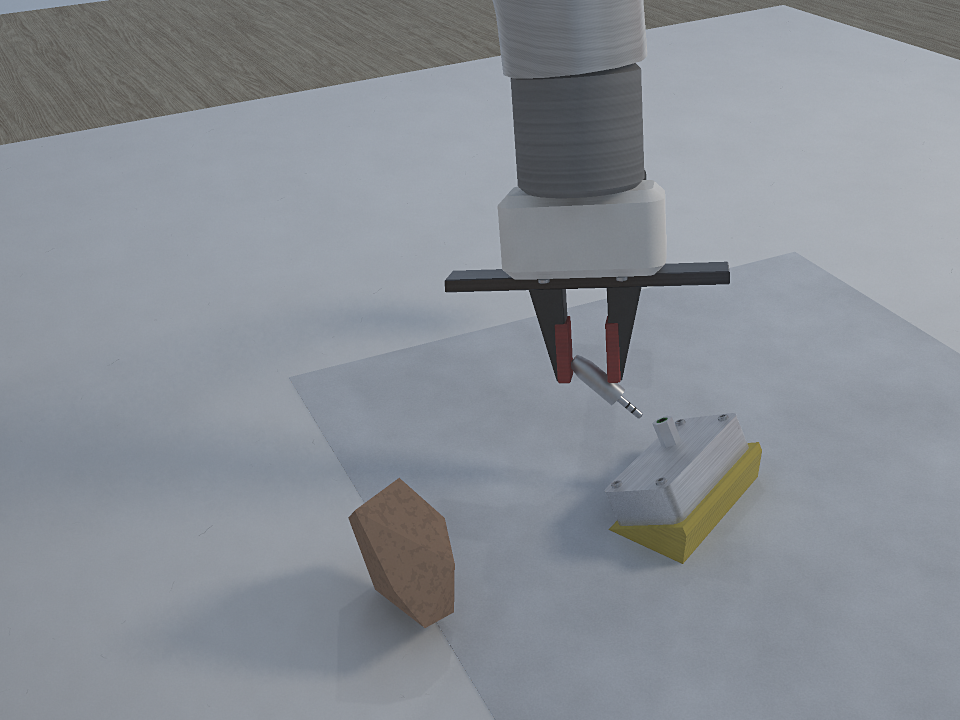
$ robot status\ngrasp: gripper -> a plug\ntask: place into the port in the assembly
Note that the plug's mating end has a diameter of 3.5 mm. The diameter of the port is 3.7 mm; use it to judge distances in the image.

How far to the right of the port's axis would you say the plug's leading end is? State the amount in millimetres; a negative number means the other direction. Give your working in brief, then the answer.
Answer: Tip at [641, 416], port at [662, 420]
Gap along the axis ≈ 4.4 mm
Pushed straight in, it lands at [644, 424]
Its miss has a component of 18.0 px to the left
Scale that way ≈ 2.18 px/mm
Offset = 18.0 / 2.18 = 8.3 mm
Answer: -8.3
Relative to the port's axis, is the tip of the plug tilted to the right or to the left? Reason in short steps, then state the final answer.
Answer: Tip at [641, 416]
30 mm back along its center line: [591, 375]
If it were straight, that would be at [617, 358]
The difference has a component of 30.3 px to the left
At about 2.19 px/mm, that's 30.3 / 2.19 = 13.8 mm
Its back end leans asin(13.8 / 30) = 27° that way, so its tip points to the right
Answer: right
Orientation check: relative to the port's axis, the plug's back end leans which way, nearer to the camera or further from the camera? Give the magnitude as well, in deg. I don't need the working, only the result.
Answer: 6° further
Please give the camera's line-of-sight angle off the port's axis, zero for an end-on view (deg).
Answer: 71
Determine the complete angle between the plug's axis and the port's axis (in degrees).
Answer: 28
